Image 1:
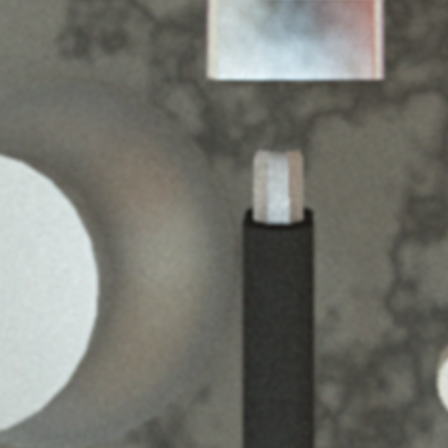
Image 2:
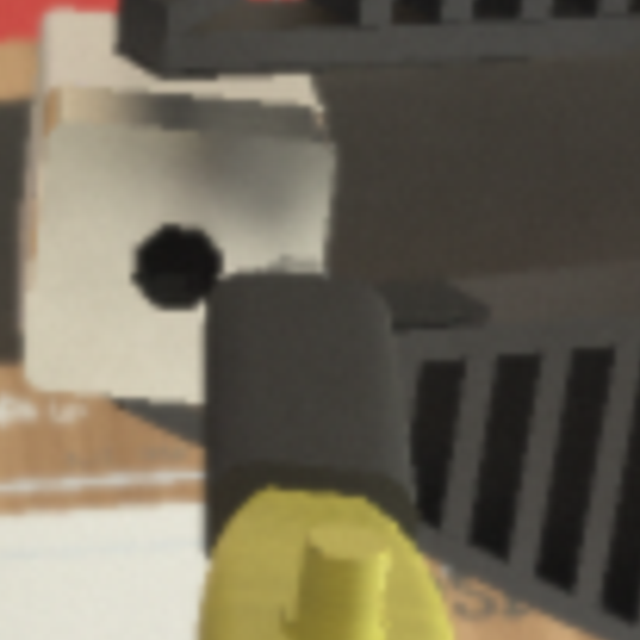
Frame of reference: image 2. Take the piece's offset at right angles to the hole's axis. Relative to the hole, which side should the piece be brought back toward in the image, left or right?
Left

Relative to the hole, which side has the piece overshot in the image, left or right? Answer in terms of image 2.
Right

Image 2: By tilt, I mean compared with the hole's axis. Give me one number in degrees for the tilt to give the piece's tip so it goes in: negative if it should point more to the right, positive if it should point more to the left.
+3°

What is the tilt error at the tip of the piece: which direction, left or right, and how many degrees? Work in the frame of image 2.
Right, 3°
